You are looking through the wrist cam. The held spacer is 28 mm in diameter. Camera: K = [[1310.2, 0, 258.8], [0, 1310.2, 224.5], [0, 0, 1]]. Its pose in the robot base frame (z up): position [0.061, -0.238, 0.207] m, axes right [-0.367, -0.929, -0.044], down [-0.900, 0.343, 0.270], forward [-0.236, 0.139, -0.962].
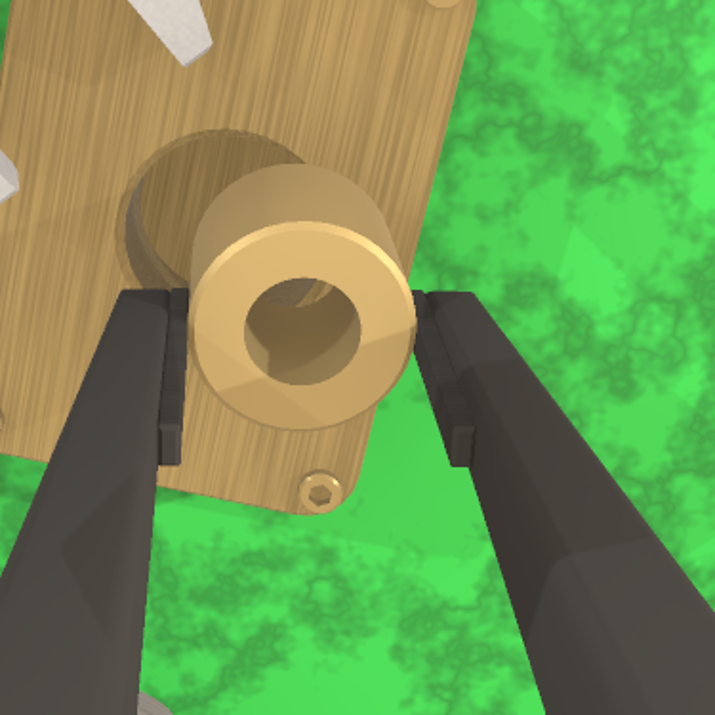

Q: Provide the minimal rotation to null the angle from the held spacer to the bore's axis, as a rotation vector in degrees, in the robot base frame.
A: [-2, 5, 0]
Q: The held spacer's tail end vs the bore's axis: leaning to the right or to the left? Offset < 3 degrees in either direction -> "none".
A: Right
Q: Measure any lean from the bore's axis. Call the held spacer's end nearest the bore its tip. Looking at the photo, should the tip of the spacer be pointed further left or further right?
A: It should be pointed further right.
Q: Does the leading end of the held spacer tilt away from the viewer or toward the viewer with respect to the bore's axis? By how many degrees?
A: Toward, 2.8 degrees
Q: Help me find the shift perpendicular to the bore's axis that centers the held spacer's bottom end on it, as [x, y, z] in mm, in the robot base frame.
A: [3.7, 9.3, 0.0]
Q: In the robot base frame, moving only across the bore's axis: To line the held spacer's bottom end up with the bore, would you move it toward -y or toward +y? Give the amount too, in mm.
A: +y, 9.3 mm
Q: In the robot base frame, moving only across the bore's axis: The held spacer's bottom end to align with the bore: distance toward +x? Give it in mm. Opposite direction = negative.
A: +3.7
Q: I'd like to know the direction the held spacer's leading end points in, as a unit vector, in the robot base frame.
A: [0.08, 0.04, -1.00]
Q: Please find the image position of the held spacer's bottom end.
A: [292, 259]
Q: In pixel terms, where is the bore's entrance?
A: [225, 238]
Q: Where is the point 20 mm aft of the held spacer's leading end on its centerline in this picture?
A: [300, 316]
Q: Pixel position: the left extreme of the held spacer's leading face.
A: [192, 247]
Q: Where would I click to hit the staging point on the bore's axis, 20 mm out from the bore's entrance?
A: [214, 280]
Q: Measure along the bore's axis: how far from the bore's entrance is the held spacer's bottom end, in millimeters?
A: 10.2 mm
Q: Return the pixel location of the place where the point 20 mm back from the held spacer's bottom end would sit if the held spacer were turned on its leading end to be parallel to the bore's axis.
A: [289, 307]
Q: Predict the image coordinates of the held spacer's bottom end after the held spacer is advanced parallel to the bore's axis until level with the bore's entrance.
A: [293, 239]
